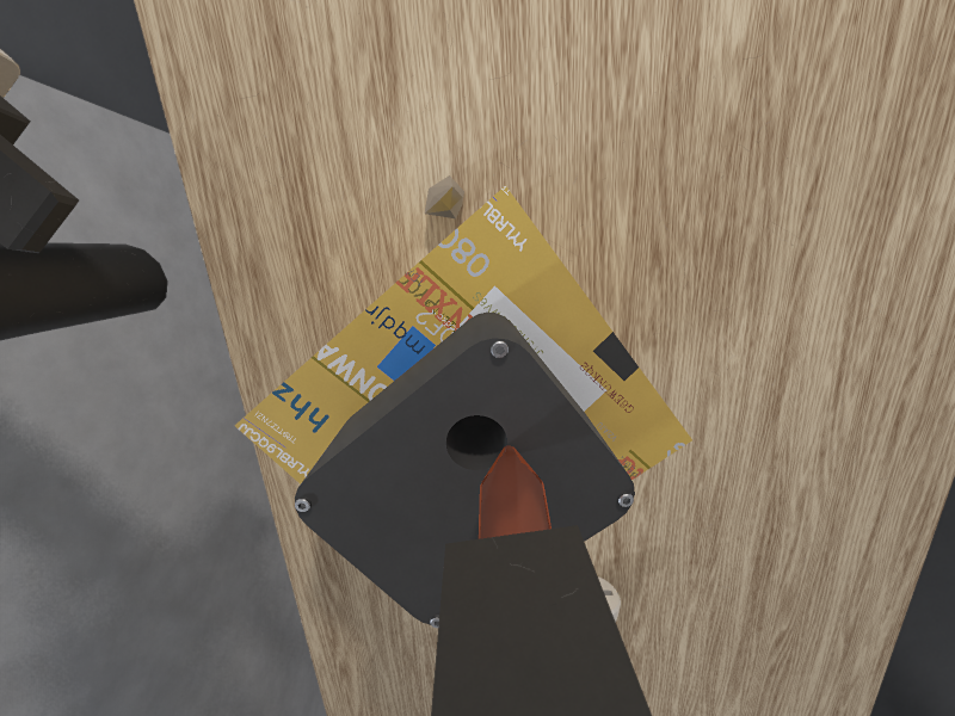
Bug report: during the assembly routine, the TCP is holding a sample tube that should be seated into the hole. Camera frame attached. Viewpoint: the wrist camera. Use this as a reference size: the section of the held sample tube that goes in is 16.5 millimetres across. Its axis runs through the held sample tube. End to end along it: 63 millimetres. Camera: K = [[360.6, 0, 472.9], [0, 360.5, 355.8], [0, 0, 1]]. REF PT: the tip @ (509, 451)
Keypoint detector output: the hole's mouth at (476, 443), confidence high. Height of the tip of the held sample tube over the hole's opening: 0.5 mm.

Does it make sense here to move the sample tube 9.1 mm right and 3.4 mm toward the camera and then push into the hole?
Not yet. That move goes the wrong way. Tilt the sample tube's tail end 4° right and 10° toward the camera, pivoting on its tip. Move the sample tube 9.1 mm left and 3.4 mm toward the camera. Then slide it straight in.

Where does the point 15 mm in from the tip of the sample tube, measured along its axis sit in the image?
(512, 491)

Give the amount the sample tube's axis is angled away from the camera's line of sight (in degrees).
42

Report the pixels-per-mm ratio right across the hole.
3.4

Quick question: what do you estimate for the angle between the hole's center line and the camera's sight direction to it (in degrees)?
30

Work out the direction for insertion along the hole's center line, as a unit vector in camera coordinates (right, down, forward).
[-0.01, -0.28, 0.96]

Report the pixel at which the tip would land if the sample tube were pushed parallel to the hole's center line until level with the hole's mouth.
(508, 450)
